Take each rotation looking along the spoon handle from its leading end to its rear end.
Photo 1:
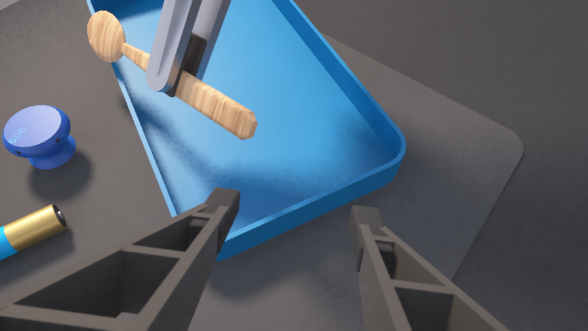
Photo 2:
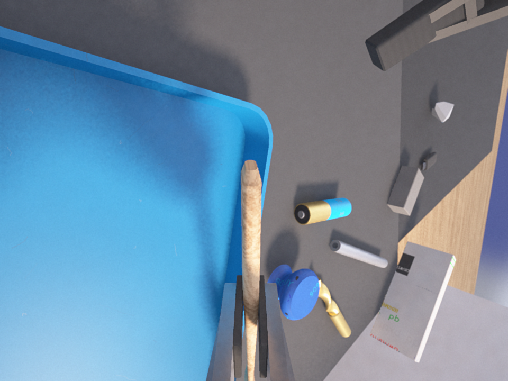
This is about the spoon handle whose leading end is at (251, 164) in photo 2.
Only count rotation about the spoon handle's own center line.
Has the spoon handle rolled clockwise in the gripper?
no

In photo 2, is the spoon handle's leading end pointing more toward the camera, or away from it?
toward
